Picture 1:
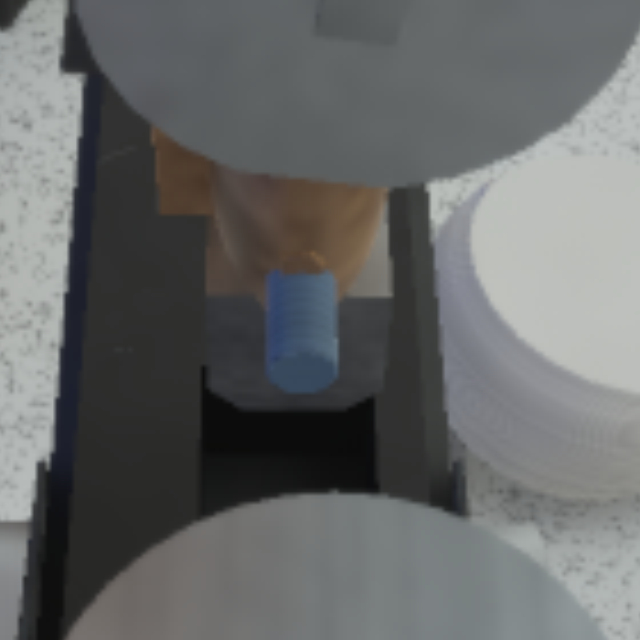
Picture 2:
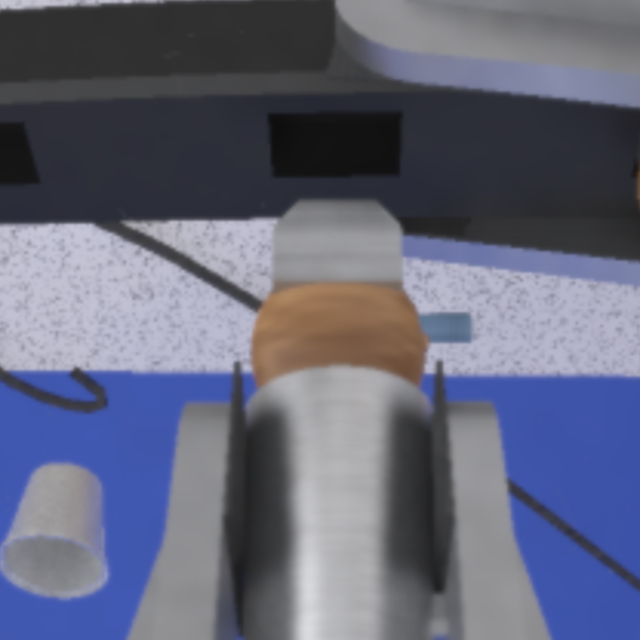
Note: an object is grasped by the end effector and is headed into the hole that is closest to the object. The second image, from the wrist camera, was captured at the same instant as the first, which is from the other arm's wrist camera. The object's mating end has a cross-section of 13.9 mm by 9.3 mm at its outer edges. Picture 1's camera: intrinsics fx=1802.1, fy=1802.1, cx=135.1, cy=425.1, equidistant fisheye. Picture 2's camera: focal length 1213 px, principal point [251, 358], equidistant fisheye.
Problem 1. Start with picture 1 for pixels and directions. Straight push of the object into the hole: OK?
Yes. It's lined up and straight, so guide it straight in.

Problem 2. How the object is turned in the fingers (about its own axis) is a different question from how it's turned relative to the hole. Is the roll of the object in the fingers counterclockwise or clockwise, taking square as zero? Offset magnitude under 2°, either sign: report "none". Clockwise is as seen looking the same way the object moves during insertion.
none

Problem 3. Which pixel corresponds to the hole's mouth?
[288, 465]

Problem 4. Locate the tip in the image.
[292, 349]

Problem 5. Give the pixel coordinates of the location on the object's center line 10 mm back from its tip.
[295, 232]

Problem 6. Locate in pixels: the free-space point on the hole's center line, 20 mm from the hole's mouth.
[295, 251]

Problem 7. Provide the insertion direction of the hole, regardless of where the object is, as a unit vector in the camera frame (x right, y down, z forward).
[0.05, 0.59, 0.80]

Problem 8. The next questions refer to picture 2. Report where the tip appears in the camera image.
[336, 217]

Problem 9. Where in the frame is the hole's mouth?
[335, 145]

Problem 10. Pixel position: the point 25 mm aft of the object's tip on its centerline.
[338, 401]

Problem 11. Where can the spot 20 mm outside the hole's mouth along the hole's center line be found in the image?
[337, 274]

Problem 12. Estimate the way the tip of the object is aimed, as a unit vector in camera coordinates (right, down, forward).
[0.03, -0.82, 0.57]

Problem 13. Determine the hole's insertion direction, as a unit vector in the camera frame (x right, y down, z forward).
[0.03, -0.82, 0.57]

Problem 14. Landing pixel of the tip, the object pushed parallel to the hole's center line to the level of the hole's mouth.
[335, 145]

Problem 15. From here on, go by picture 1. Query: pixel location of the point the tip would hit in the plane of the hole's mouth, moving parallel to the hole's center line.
[288, 465]
